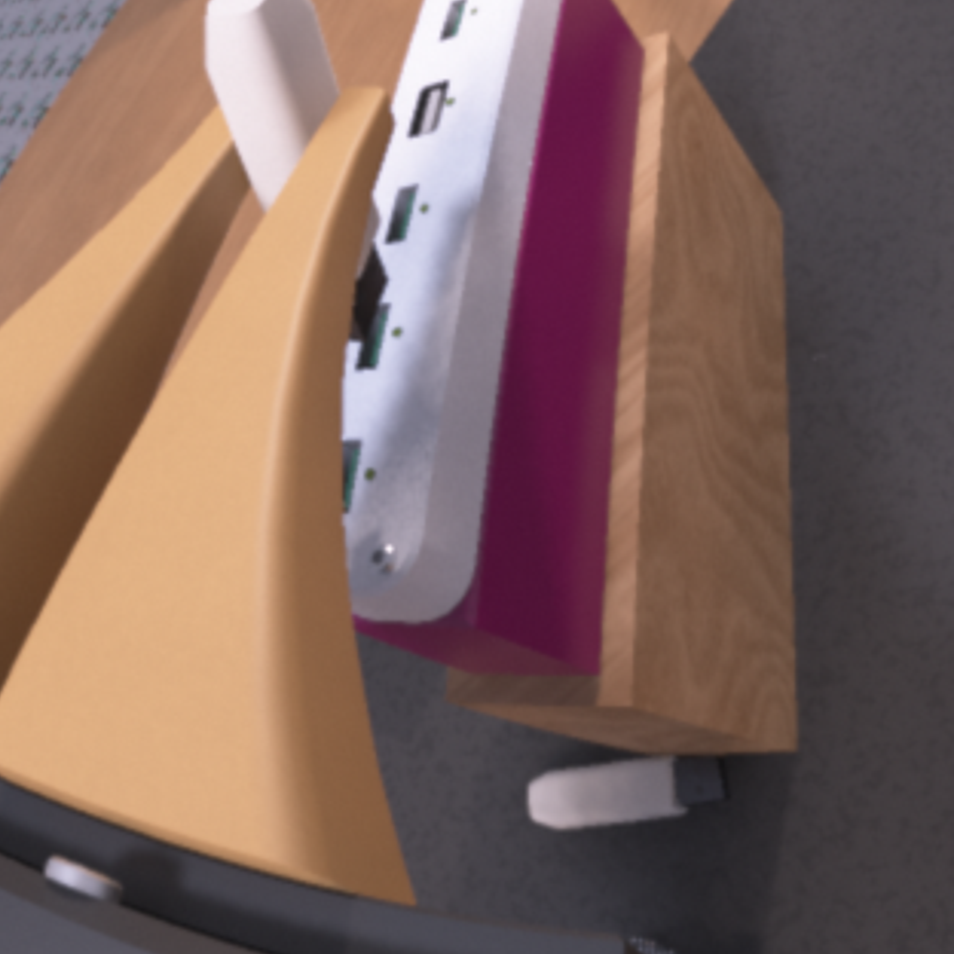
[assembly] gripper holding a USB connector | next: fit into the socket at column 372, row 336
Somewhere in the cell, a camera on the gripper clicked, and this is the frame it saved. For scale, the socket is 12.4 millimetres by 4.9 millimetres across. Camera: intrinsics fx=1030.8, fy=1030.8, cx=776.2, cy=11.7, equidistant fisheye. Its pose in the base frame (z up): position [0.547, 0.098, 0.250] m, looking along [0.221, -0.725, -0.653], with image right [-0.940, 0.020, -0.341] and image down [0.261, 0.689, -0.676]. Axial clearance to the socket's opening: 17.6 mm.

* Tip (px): (364, 310)
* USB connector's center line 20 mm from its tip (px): (321, 204)
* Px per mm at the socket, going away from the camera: 4.1
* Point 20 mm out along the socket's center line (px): (293, 271)
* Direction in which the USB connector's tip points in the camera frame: [0.02, 0.84, 0.54]
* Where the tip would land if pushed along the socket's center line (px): (435, 367)

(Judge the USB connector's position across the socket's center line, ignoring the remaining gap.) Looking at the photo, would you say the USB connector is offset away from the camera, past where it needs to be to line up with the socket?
No

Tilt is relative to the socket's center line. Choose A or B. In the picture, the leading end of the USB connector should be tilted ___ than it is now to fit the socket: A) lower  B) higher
B

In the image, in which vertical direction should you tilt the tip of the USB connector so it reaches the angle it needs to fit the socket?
Up

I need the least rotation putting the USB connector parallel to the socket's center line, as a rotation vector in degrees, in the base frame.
[-11, 19, 0]

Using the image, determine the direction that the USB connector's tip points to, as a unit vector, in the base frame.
[0.32, 0.19, -0.93]

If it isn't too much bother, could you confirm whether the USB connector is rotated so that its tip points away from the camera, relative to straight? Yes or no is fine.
Yes

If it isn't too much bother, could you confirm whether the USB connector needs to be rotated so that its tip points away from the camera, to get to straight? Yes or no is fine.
No

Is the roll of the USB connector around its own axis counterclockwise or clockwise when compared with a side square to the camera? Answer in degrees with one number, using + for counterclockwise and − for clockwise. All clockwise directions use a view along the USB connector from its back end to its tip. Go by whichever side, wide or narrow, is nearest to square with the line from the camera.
-35

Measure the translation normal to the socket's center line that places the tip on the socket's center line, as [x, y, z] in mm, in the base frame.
[14.3, -7.2, 0.0]

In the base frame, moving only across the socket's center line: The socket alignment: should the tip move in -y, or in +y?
-y
